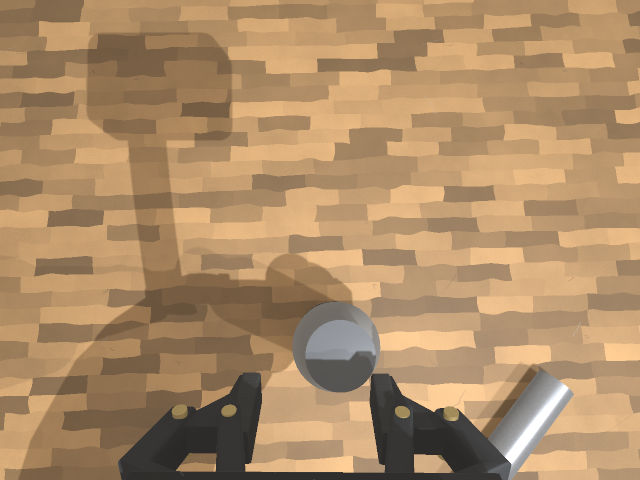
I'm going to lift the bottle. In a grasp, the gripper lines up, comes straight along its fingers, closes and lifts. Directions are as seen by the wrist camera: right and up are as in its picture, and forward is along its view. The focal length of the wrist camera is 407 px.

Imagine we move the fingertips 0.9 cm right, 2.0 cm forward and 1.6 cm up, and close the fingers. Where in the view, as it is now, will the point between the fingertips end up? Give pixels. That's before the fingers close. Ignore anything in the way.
(337, 331)

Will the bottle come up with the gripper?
Yes.

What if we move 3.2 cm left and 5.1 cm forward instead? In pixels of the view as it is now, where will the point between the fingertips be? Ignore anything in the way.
(251, 349)

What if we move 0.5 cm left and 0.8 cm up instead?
(302, 365)

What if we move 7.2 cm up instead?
(316, 187)

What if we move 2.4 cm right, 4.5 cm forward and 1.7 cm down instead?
(368, 389)
